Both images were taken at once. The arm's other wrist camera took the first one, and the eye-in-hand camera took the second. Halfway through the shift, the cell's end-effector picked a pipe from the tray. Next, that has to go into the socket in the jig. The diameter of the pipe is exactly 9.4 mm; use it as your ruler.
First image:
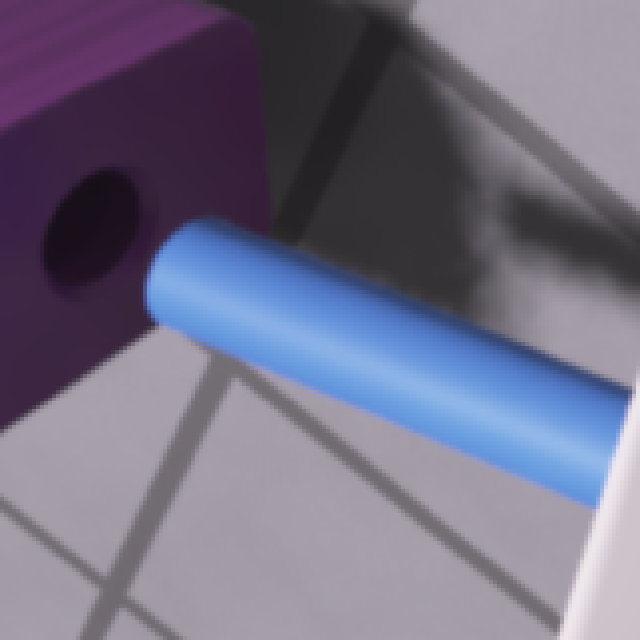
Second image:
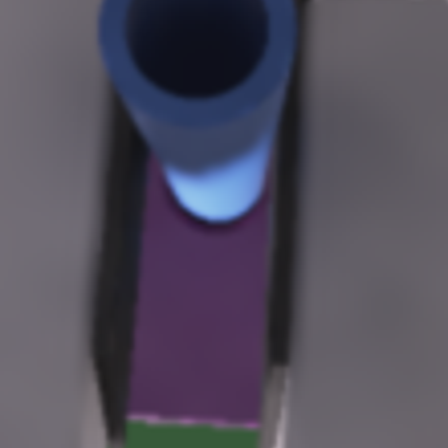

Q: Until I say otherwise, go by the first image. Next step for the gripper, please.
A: It's lined up and straight, so guide it straight in.
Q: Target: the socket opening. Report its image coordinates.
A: (102, 233)
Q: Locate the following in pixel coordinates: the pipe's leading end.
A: (193, 272)
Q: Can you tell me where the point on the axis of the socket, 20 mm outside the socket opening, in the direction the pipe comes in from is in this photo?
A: (312, 322)
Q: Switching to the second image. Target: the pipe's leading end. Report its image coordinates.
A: (218, 171)
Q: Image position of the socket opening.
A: (216, 179)
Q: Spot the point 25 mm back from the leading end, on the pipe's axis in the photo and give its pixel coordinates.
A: (215, 151)
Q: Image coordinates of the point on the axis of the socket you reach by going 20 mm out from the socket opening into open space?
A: (215, 164)
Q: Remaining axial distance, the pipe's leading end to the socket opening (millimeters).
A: 9 mm
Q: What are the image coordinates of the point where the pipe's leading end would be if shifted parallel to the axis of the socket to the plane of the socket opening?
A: (219, 177)
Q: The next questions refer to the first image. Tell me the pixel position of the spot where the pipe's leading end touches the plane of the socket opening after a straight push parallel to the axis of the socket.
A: (104, 234)
